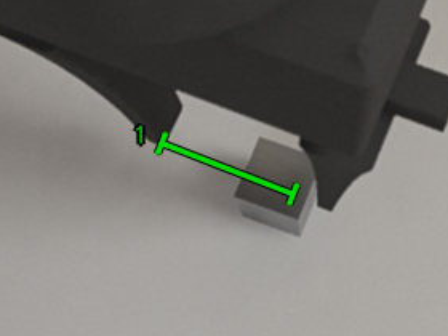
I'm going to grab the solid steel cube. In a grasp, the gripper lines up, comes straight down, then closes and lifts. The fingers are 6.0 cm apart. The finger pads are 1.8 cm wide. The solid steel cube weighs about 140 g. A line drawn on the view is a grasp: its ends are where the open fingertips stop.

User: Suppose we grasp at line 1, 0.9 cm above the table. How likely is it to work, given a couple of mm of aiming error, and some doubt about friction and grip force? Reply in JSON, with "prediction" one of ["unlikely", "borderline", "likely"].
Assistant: {"prediction": "unlikely"}
